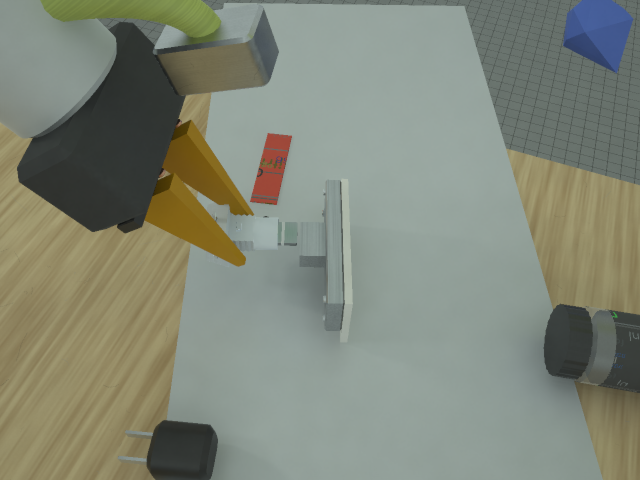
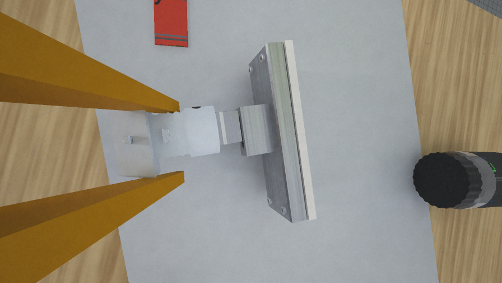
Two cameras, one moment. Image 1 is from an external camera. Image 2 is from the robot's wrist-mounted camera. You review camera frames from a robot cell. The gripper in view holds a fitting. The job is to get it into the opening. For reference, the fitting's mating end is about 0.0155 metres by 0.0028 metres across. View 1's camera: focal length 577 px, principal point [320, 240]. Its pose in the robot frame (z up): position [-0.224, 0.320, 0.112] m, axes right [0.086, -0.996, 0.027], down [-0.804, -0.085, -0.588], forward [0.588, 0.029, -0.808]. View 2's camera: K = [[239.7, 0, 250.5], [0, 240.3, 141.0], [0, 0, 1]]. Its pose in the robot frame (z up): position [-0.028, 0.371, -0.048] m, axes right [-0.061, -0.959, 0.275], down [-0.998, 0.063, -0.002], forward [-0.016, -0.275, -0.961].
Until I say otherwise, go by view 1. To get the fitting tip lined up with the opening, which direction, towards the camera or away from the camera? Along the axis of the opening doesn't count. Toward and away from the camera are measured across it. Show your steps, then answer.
View 1: tip at [297, 233], opening at [300, 244]
View 2: tip at [239, 126], opening at [240, 132]
Let g be the gap along the axis, d the offset away from view 1's camera, and s the offset downward in view 1
s ≈ -6.1 mm
In view 1 it looks 1.7 mm out along the axis: 1.0 g - 0.01 d = 1.7
In view 2 it looks -3.1 mm across the axis (down is positive): -0.58 d + 0.81 s = -3.1
Solving: g = 1.7 mm, d = -3.2 mm
Answer: Away
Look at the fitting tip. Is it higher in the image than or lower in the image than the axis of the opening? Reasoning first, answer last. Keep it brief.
Tip at [297, 233], opening at [300, 244]
Gap along the axis ≈ 1.7 mm
Pushed straight in, it lands at [300, 233]
Its miss has a component of 10.3 px up in the image
Scale that way ≈ 1.69 px/mm
Offset = 10.3 / 1.69 = 6.1 mm
Answer: Higher
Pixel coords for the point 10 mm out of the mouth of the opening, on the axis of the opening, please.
[283, 244]
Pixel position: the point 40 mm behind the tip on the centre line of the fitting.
[229, 232]
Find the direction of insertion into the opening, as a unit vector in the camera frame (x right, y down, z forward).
[1.00, 0.02, 0.02]
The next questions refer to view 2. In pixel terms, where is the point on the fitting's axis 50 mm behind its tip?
[127, 141]
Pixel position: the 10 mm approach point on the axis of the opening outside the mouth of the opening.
[221, 134]
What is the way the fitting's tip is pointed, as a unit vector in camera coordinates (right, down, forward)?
[0.95, -0.15, 0.27]
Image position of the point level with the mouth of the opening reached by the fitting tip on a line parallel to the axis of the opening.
[242, 125]
